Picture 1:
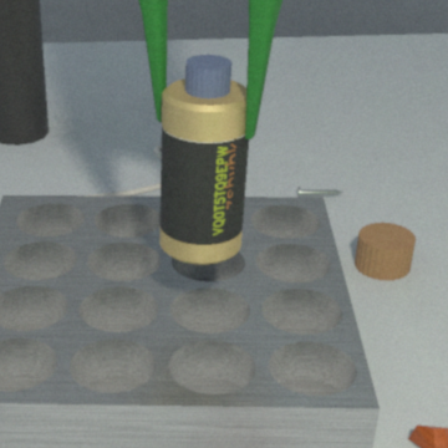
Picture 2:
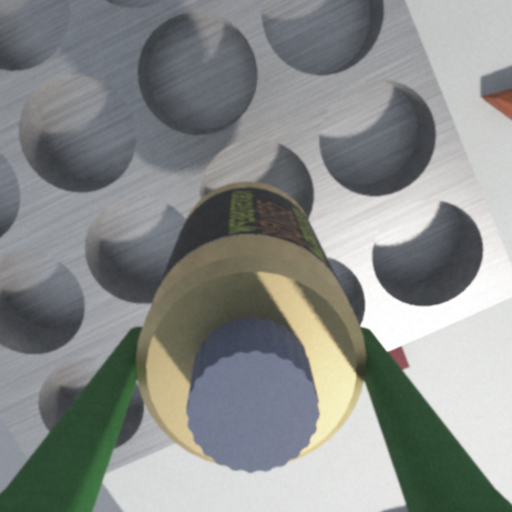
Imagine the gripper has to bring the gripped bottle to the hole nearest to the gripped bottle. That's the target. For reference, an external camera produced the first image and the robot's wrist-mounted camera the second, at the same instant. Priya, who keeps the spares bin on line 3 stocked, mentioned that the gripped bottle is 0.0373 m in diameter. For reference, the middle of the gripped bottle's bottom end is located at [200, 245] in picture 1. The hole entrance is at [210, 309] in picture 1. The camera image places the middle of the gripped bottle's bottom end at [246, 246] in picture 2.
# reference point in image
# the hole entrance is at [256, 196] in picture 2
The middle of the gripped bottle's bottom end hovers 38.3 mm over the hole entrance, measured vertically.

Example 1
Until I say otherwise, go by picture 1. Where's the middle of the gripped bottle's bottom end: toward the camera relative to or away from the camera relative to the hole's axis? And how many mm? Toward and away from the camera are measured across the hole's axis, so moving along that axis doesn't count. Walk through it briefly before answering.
Leading end at [200, 245], hole at [210, 309]
Gap along the axis ≈ 38.3 mm
Pushed straight in, it lands at [198, 314]
Its miss has a component of 5.0 px toward the camera
Scale that way ≈ 1.18 px/mm
Offset = 5.0 / 1.18 = 4.2 mm
Answer: 4.2 mm toward
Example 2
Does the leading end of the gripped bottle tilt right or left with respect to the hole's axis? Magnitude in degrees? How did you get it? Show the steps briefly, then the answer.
Leading end at [200, 245]
50 mm back along its center line: [205, 144]
If it were straight, that would be at [203, 144]
The difference has a component of 2.0 px right
At about 2.35 px/mm, that's 2.0 / 2.35 = 0.9 mm
Its tail end leans asin(0.9 / 50) = 1° that way, so its leading end points left
Answer: 1 degree left
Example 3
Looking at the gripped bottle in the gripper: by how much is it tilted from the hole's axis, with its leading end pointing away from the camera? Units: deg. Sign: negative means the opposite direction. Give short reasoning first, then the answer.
Leading end at [200, 245]
50 mm back along its center line: [205, 144]
If it were straight, that would be at [203, 144]
The difference has a component of 0.7 px away from the camera
At about 0.98 px/mm, that's 0.7 / 0.98 = 0.7 mm
Its tail end leans asin(0.7 / 50) = 1° that way, so its leading end points toward the camera
Answer: -1
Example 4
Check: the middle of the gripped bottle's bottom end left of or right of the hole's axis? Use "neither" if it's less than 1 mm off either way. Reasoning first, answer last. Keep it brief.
Leading end at [200, 245], hole at [210, 309]
Gap along the axis ≈ 38.3 mm
Pushed straight in, it lands at [198, 314]
Its miss has a component of 11.5 px left
Scale that way ≈ 2.07 px/mm
Offset = 11.5 / 2.07 = 5.6 mm
Answer: left
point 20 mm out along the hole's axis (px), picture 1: [211, 274]
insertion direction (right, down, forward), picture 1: [0.01, 0.82, 0.58]
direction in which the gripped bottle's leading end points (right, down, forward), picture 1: [-0.01, 0.82, 0.57]
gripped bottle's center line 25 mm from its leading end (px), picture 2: [248, 274]
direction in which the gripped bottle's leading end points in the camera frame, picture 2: [-0.02, -0.21, 0.98]
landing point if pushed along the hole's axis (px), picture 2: [246, 213]
